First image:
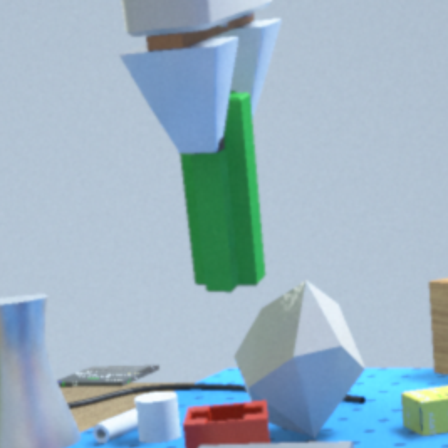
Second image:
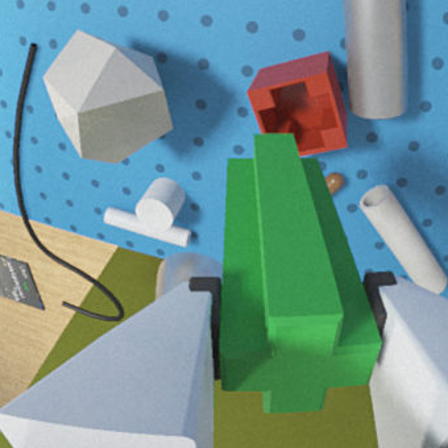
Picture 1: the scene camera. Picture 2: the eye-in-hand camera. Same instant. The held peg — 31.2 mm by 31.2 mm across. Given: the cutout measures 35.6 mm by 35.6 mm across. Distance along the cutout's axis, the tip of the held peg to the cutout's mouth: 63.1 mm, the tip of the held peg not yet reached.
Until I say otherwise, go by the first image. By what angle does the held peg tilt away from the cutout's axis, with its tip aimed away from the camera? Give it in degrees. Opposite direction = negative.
14

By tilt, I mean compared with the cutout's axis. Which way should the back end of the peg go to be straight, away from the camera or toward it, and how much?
Away from the camera, 14 degrees.

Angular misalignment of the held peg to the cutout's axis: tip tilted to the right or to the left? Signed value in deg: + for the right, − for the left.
0

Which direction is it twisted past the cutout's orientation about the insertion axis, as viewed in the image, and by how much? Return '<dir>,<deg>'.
clockwise,19

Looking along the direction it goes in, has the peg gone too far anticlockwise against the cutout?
No

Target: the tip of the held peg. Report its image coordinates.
[230, 281]

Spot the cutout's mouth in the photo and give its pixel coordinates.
[225, 412]

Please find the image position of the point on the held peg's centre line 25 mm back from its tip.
[225, 231]

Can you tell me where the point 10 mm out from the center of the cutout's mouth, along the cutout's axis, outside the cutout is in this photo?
[224, 392]

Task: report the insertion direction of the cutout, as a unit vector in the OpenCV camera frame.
[0.11, 0.98, 0.17]

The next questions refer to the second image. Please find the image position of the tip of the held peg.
[271, 173]

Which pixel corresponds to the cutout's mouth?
[297, 119]

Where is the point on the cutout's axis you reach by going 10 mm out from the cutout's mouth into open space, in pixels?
[295, 128]

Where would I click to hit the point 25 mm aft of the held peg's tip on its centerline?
[277, 210]

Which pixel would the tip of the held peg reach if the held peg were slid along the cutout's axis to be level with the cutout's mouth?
[292, 105]

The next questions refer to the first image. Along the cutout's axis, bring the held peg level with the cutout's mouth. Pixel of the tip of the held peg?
[242, 410]
